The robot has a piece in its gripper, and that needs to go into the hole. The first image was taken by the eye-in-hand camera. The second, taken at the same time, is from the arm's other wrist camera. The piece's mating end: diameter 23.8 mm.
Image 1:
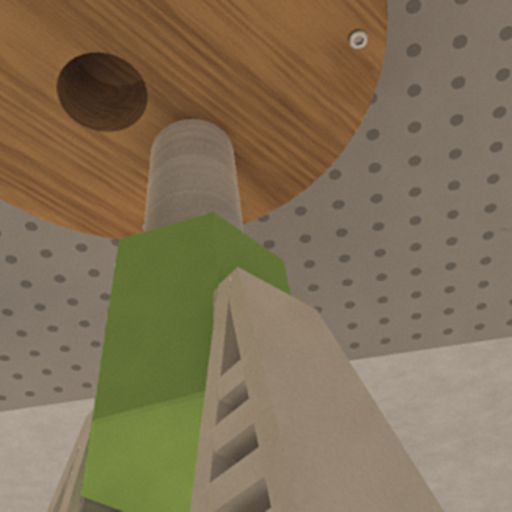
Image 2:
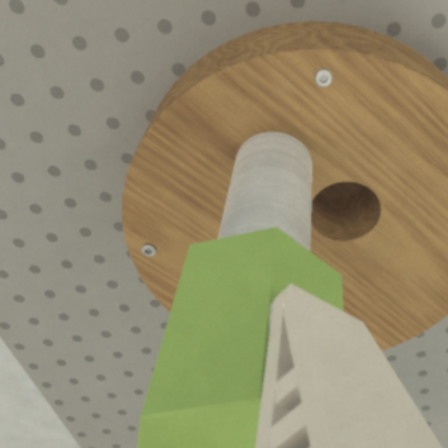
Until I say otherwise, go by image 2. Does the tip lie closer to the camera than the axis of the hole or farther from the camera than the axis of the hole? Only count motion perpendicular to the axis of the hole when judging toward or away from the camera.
closer
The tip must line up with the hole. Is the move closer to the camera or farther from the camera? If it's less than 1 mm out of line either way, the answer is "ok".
farther
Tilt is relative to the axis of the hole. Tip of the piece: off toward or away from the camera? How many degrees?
Toward, 3°
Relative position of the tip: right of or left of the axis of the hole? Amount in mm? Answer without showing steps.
22.0 mm left
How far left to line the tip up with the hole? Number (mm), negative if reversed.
-22.0
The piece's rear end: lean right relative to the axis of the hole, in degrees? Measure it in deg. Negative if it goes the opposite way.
-3
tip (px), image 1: [192, 155]
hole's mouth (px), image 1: [102, 93]
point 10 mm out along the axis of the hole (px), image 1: [96, 112]
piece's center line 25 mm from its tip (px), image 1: [193, 206]
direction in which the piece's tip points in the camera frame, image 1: [-0.09, -0.57, 0.82]
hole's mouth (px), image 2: [345, 212]
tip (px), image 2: [274, 165]
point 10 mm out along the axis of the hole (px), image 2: [347, 229]
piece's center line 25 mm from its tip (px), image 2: [267, 214]
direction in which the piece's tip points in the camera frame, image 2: [0.03, -0.62, 0.78]
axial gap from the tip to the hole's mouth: 2.3 mm
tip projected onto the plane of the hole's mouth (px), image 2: [274, 162]
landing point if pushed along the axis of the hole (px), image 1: [192, 151]
